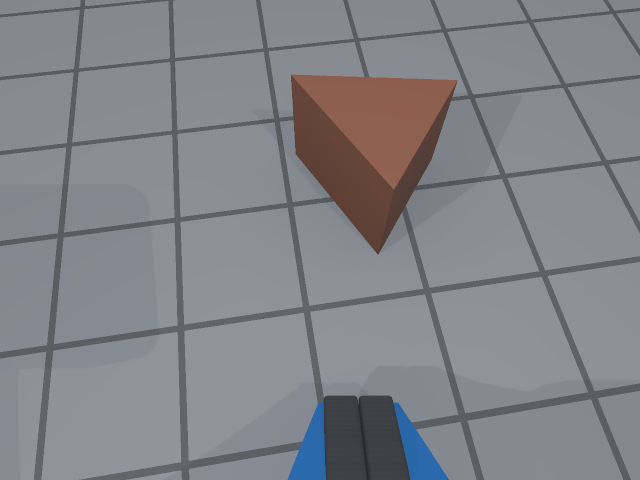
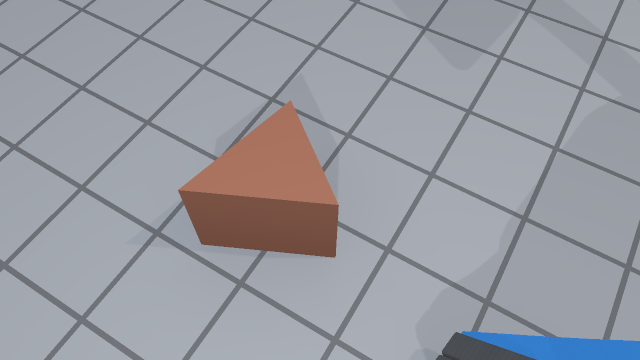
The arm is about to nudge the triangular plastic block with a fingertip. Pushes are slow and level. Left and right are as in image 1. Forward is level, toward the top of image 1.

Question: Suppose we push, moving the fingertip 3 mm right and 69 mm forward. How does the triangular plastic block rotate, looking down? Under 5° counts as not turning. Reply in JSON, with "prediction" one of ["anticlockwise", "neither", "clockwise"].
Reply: {"prediction": "anticlockwise"}

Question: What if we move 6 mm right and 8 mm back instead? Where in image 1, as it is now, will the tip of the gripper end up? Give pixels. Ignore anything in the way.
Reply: (384, 450)

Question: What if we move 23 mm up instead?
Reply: (365, 394)

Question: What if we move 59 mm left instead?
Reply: (119, 413)
